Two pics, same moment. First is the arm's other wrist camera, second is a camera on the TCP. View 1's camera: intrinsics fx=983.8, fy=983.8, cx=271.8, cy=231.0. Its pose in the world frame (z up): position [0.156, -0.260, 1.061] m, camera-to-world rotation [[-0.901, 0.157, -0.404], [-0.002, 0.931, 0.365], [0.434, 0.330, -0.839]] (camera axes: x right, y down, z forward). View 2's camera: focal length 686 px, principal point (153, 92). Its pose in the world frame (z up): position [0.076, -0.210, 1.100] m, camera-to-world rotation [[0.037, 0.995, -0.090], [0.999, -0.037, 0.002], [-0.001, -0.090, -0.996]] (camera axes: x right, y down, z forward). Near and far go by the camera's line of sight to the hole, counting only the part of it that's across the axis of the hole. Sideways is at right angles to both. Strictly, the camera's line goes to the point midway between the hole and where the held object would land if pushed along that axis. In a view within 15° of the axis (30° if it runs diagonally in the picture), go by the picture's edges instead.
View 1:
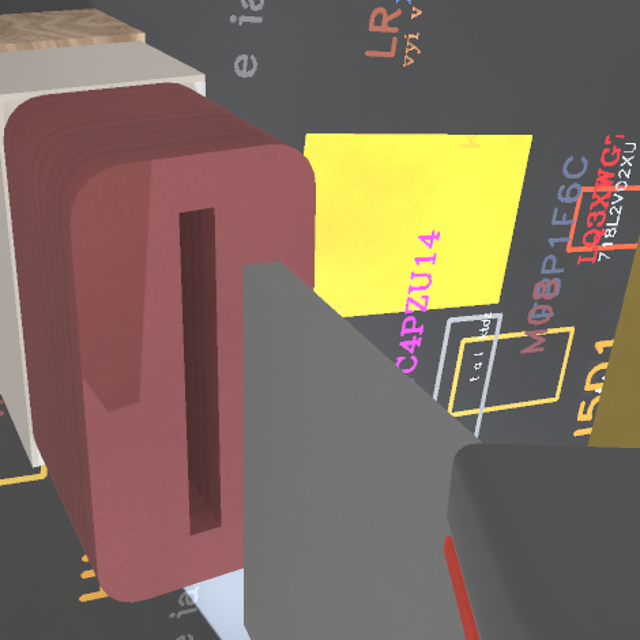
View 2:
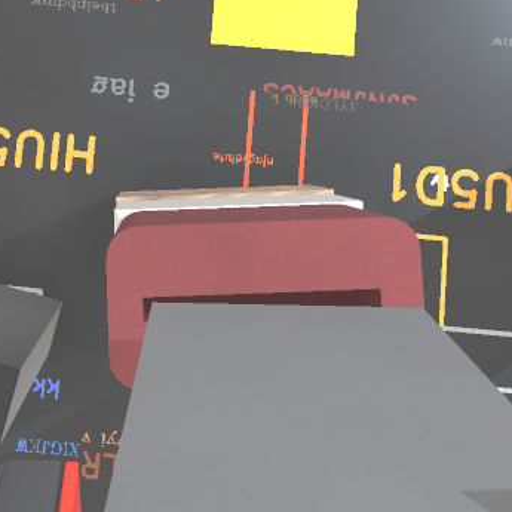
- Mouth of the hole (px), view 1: (201, 381)
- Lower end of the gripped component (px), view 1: (260, 452)
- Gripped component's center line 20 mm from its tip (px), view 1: (315, 535)
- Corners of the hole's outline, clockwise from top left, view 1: (178, 212), (214, 207), (221, 526), (190, 535)
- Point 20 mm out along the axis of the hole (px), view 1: (259, 452)
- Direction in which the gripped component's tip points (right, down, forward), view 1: [-0.33, -0.27, 0.91]
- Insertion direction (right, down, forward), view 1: [-0.43, -0.33, 0.84]
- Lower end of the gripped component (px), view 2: (285, 316)
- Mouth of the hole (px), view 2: (262, 305)
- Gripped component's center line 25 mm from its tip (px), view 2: (303, 371)
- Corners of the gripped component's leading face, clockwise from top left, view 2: (152, 301), (422, 307), (422, 332), (152, 325)
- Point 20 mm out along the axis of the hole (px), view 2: (278, 327)
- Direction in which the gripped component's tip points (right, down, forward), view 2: [0.08, -0.03, 1.00]
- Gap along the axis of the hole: 17 mm
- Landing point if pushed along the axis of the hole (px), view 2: (270, 298)
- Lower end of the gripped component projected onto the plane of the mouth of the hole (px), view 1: (210, 391)

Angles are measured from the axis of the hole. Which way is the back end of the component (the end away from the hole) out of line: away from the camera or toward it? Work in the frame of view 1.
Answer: Toward it

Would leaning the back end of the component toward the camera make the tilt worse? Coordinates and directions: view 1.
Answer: Yes

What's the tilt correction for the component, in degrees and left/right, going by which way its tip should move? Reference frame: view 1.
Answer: 3° left

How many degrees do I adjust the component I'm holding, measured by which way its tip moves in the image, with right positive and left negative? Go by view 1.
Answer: -3°

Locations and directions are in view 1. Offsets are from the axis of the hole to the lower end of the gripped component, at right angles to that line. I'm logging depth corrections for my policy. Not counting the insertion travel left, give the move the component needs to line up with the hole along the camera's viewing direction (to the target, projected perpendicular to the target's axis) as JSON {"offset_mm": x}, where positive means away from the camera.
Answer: {"offset_mm": -2}

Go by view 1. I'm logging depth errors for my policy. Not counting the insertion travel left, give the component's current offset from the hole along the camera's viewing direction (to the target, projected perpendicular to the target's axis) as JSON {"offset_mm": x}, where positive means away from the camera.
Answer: {"offset_mm": 2}

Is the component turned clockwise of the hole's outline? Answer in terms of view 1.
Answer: Yes.

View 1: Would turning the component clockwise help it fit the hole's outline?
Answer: No.

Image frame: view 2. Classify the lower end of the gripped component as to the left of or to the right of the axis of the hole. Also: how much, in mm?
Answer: 2 mm right
